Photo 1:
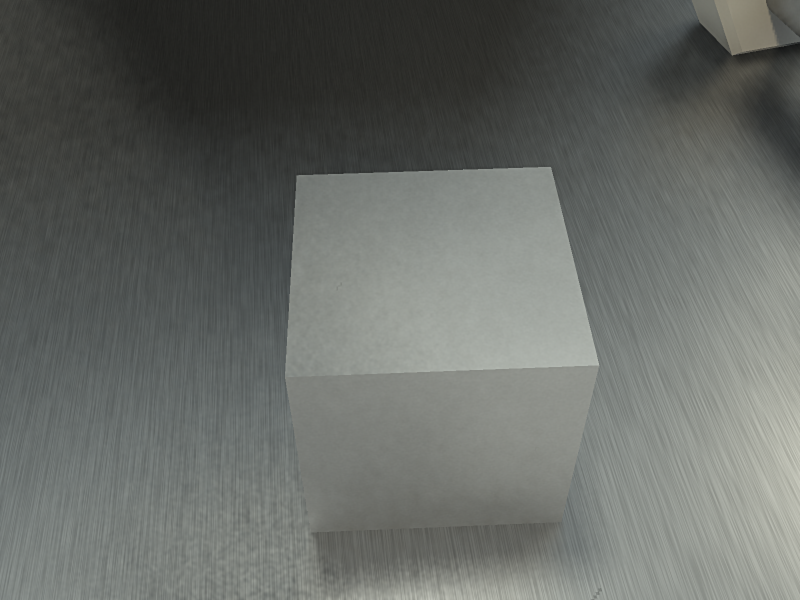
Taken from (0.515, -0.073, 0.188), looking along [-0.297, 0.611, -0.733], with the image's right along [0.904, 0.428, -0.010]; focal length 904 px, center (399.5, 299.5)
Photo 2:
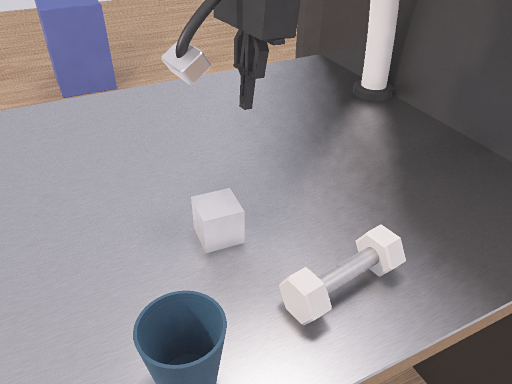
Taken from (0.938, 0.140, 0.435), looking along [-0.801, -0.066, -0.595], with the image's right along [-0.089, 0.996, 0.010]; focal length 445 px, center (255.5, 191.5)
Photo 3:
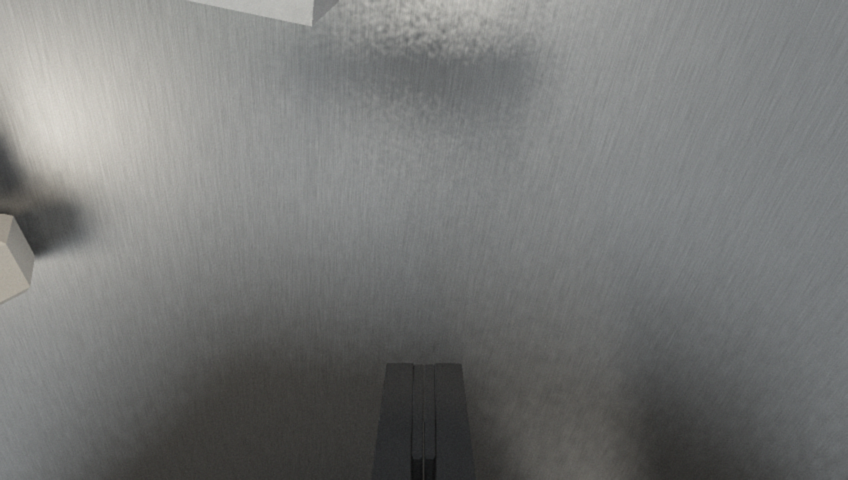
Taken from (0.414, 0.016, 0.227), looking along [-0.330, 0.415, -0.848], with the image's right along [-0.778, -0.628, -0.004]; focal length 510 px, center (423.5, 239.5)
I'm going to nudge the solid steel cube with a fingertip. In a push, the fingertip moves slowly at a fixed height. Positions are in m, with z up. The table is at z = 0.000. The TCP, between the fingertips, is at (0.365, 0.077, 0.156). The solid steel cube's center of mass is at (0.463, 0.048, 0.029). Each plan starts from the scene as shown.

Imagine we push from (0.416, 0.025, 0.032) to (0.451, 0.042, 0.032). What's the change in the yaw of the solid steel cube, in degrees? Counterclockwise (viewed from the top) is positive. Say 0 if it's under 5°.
0

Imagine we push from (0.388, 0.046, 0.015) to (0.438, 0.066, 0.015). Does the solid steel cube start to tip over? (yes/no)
no

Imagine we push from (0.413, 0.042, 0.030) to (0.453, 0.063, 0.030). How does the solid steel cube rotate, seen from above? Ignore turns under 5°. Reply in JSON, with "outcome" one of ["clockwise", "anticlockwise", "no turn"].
{"outcome": "clockwise"}

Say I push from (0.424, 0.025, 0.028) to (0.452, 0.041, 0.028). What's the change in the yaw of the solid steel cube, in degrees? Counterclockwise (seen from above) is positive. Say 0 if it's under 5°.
0

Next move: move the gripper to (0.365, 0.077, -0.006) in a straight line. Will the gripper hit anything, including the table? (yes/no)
yes
